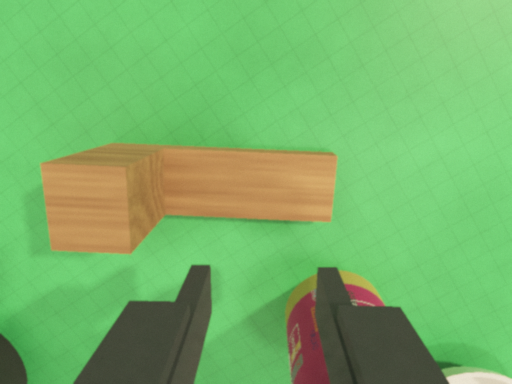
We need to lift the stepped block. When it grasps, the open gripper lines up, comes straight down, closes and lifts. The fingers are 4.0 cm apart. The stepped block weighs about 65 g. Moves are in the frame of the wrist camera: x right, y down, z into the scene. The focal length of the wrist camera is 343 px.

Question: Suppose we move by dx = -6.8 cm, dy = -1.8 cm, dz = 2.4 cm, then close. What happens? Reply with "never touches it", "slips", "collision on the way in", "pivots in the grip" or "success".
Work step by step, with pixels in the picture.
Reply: Open fingertips: (70, 232) and (157, 234)
Their height above the table: 4.0 cm
Way in: clear.
The fingers overlap it by 2.2 cm from their tips.
Width at the pads: 3.1 cm
Once gripped, the pads press on it head-on.
Weight: about 65 g
Center of mass: (172, 187), 2.7 cm horizontally from the middle of where it's gripped
The pads can hold that.
Answer: success
